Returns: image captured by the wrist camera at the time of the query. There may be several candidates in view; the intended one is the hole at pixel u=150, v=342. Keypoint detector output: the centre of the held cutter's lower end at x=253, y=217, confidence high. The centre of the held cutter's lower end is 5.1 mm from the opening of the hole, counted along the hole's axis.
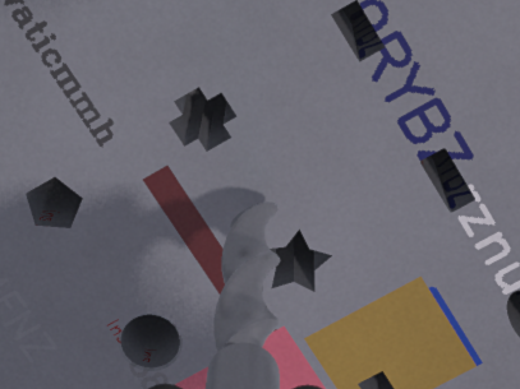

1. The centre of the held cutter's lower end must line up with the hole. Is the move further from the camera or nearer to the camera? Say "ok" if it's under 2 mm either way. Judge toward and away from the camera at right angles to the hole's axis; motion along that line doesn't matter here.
further
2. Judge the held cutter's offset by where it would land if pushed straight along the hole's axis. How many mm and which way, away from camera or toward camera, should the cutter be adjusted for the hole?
23.2 mm away from the camera.
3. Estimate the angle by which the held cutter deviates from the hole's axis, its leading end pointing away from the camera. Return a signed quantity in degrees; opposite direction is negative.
+3
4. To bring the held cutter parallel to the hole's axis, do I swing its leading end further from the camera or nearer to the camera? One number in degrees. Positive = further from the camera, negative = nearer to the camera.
-3
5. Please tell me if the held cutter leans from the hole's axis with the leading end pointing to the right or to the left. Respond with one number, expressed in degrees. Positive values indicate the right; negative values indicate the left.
0
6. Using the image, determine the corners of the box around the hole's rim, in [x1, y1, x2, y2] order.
[120, 315, 179, 368]
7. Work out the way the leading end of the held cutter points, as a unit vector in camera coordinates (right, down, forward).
[0.00, -0.24, 0.97]
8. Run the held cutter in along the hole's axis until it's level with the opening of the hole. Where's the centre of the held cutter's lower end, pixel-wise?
x=254, y=202
